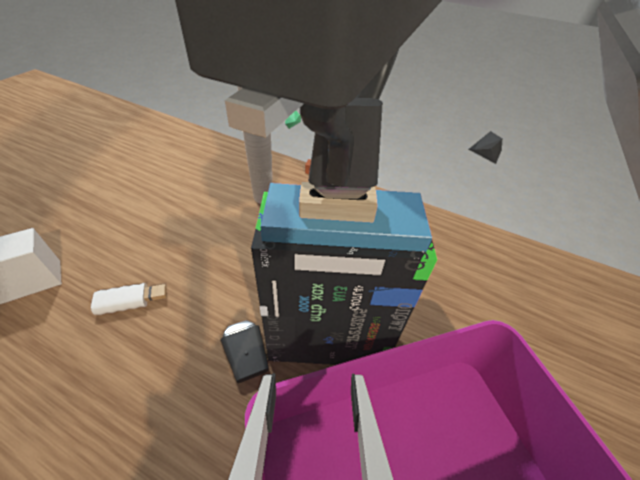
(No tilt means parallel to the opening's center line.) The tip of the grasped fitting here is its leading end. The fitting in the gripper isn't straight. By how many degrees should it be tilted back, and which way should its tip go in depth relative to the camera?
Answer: 3°, tip away from the camera

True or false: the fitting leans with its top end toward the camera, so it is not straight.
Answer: False

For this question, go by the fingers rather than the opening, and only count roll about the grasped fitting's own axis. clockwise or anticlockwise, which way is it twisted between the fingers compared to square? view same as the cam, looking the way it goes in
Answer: anticlockwise

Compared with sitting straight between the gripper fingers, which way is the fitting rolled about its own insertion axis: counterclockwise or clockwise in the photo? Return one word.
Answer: counterclockwise

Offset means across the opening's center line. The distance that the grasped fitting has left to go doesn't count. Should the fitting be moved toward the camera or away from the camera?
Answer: away from the camera

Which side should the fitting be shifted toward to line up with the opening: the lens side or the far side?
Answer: the far side

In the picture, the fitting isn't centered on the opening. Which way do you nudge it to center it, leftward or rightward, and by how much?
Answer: Leftward, 1.5 mm

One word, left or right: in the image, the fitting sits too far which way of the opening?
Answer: right

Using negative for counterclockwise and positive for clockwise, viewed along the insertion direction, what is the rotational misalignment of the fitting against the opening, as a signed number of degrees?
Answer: -3°
